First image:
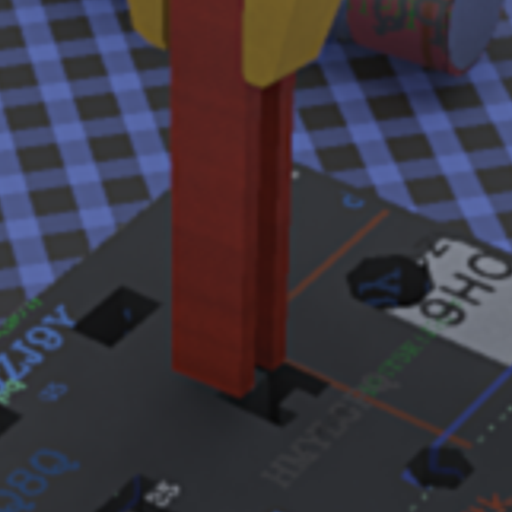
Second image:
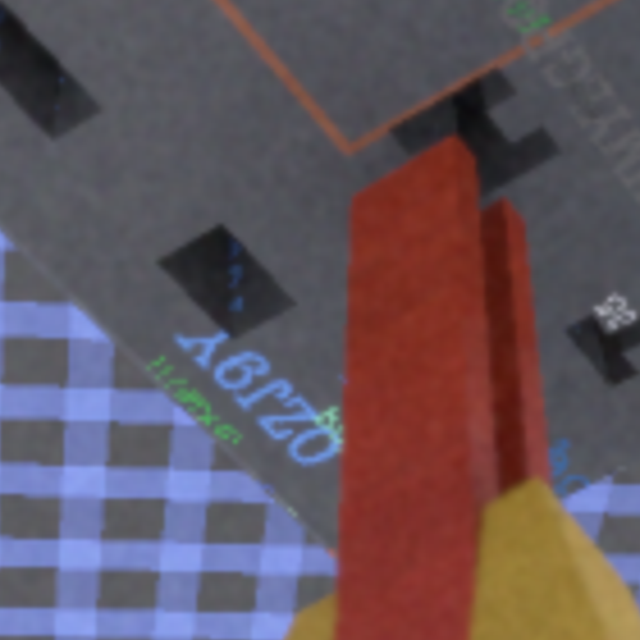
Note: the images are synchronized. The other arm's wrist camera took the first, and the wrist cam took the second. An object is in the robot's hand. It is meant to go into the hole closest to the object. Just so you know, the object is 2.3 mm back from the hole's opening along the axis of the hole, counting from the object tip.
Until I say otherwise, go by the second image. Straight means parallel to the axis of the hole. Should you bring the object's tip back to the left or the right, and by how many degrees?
The left, 4°

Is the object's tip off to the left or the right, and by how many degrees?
The right, 4°

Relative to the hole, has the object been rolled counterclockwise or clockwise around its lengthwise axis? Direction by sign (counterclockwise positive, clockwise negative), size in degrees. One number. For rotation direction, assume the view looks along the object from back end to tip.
2

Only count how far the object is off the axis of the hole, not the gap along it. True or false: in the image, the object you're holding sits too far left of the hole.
True

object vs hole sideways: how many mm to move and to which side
3.2 mm, right

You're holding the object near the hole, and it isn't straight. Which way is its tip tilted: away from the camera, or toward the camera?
away

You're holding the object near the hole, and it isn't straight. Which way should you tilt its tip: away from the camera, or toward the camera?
toward

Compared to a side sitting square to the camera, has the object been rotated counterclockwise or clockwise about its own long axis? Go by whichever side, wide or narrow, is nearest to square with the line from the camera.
counterclockwise

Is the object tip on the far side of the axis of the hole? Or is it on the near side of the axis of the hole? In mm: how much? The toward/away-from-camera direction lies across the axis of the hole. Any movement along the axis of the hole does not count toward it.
far side, 3.2 mm

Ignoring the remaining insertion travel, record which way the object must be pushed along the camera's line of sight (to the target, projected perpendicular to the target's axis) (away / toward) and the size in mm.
Toward, 3.2 mm

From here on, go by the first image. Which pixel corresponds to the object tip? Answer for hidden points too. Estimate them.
x=229, y=364

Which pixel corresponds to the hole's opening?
x=273, y=389

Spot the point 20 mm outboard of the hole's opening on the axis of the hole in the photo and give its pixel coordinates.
x=270, y=222

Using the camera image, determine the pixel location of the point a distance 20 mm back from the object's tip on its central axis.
x=231, y=182

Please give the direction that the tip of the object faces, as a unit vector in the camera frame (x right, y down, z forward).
[-0.05, 0.71, 0.71]

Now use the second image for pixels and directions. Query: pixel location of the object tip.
x=438, y=209

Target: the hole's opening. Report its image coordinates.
x=475, y=141

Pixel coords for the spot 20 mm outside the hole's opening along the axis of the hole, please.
x=515, y=344

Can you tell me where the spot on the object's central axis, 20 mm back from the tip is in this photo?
x=444, y=404

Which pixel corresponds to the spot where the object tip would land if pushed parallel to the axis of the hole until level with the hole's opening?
x=435, y=188

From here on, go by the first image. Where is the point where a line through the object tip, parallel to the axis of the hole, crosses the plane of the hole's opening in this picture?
x=229, y=382

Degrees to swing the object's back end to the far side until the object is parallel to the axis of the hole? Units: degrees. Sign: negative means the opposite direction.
-6

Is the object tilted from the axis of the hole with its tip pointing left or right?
left

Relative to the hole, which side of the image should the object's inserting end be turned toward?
Right
